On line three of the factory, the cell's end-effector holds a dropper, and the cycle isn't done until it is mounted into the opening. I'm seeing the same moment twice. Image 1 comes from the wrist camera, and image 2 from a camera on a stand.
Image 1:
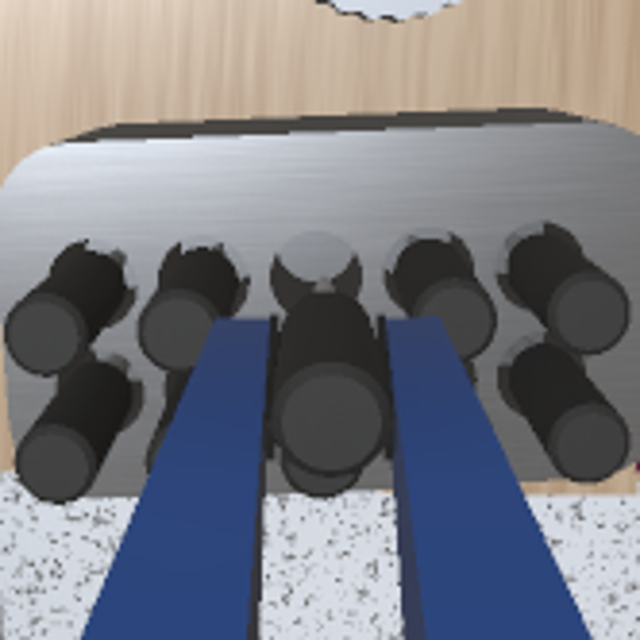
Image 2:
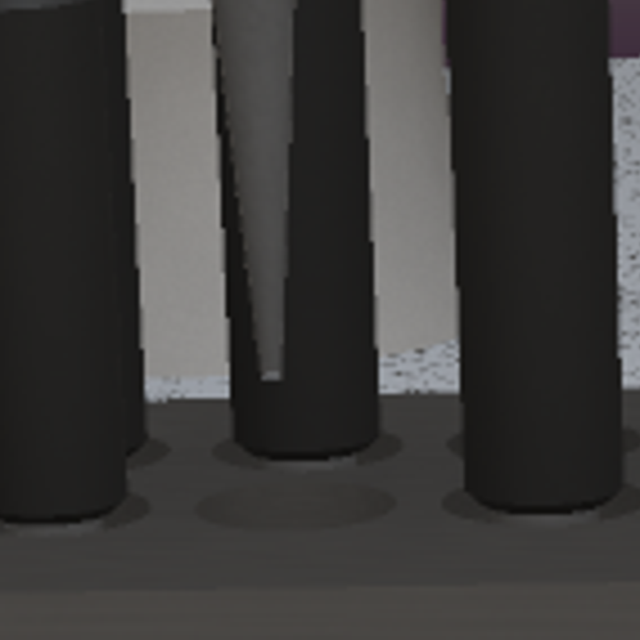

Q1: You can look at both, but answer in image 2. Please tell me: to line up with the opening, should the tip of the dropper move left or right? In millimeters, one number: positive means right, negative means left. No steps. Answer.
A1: 1.2
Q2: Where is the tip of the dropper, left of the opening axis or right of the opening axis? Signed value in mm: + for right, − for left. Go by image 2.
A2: -1.2
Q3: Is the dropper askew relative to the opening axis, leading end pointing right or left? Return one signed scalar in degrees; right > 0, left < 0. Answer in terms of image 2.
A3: 0.0
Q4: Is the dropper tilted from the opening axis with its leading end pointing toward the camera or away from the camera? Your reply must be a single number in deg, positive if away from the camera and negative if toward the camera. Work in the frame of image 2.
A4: 0.0
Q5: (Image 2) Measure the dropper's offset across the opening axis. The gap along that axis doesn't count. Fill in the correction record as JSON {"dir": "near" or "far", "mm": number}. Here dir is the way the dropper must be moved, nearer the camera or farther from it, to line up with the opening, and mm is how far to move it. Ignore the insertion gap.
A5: {"dir": "far", "mm": 1.0}
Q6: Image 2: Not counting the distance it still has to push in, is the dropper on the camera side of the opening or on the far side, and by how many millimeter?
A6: On the camera side, 1.0 mm.
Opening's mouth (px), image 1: (316, 277)
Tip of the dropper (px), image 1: (324, 280)
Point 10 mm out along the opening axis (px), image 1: (316, 288)
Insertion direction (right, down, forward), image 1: [0.00, -0.07, 1.00]
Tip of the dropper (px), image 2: (271, 376)
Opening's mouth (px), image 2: (295, 505)
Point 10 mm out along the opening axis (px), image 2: (288, 370)
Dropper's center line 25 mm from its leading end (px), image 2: (254, 30)
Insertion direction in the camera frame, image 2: [0.09, 0.98, 0.20]
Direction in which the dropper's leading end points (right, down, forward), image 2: [0.09, 0.98, 0.20]
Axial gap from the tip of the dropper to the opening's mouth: 9.8 mm
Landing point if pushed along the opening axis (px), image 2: (277, 509)
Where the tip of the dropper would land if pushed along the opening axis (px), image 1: (323, 270)
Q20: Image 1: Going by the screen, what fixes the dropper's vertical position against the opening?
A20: Bring it lower
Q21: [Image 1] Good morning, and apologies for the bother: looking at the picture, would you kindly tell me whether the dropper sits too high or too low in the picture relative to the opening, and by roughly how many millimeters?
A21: Too high, by 1.1 mm
